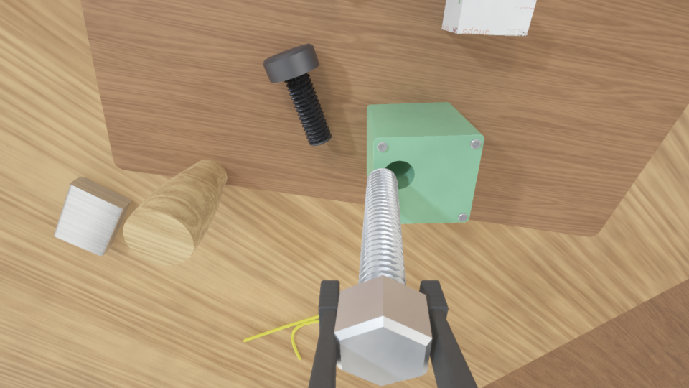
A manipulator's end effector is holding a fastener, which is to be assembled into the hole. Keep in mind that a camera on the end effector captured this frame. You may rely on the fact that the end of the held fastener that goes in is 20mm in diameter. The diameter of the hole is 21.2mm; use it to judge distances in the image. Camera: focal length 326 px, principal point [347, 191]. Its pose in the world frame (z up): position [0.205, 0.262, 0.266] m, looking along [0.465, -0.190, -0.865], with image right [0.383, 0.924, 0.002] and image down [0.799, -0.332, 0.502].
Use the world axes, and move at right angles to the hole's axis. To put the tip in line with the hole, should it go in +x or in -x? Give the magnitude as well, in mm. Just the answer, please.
+x, 0.9 mm
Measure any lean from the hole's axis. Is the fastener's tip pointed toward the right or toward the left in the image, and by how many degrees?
Toward the right, 5.1°
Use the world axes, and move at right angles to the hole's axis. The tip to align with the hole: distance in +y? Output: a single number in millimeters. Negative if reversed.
+11.3
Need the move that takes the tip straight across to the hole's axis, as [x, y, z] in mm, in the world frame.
[0.9, 11.3, 0.0]
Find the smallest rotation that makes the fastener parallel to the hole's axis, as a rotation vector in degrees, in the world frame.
[-5, 2, 0]
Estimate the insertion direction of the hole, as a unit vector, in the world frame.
[0.00, 0.00, -1.00]
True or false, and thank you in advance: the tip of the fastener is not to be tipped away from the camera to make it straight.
True
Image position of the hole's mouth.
[398, 175]
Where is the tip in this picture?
[382, 180]
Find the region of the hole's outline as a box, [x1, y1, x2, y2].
[382, 160, 414, 189]
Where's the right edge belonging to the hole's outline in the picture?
[414, 171]
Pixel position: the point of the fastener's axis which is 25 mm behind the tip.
[382, 200]
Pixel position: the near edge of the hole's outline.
[395, 161]
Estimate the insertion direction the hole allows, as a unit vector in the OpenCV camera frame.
[0.00, -0.50, 0.86]
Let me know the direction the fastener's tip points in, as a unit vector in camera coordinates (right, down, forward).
[0.09, -0.49, 0.86]
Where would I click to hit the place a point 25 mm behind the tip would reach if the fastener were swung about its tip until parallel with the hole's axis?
[386, 200]
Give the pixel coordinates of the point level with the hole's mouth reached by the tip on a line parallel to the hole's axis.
[381, 180]
